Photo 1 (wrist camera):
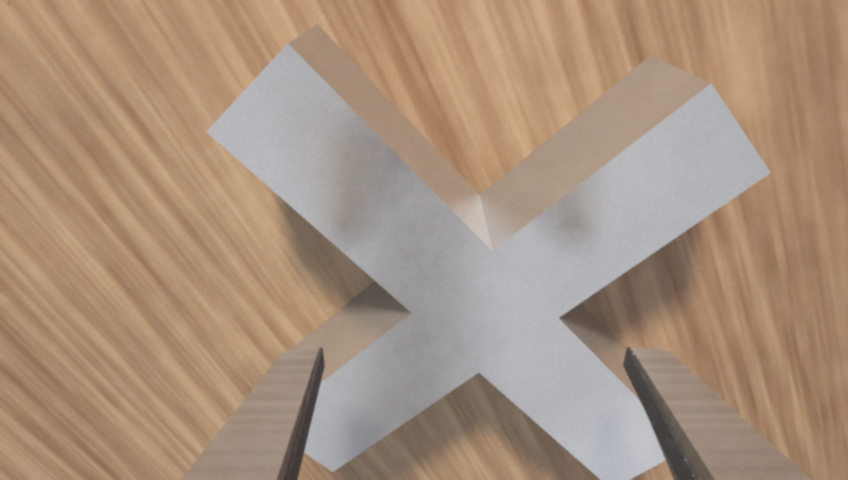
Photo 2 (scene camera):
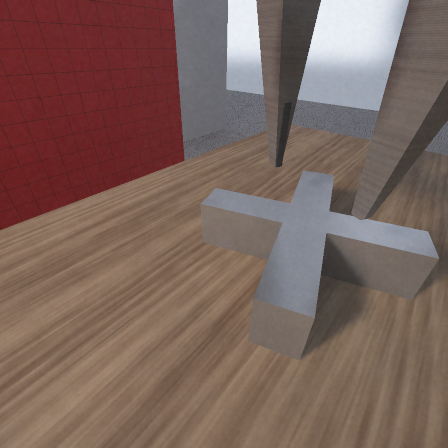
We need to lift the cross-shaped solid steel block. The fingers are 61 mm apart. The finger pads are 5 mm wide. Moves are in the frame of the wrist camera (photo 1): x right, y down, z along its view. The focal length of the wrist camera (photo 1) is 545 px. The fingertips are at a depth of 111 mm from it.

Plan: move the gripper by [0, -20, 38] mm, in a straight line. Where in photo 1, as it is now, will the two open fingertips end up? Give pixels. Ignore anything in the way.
[349, 252] and [572, 252]

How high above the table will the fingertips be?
17 mm

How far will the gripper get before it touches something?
About 27 mm

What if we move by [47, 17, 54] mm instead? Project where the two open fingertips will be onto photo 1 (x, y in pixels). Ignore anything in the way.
[513, 375] and [715, 375]

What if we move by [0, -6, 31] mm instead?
[345, 307] and [581, 306]

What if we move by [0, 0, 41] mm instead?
[349, 325] and [568, 324]

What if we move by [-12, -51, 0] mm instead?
[263, 107] and [563, 106]

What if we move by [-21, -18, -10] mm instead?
[201, 271] and [530, 270]

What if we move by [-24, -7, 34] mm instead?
[257, 303] and [486, 303]

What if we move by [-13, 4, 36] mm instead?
[300, 341] and [527, 341]
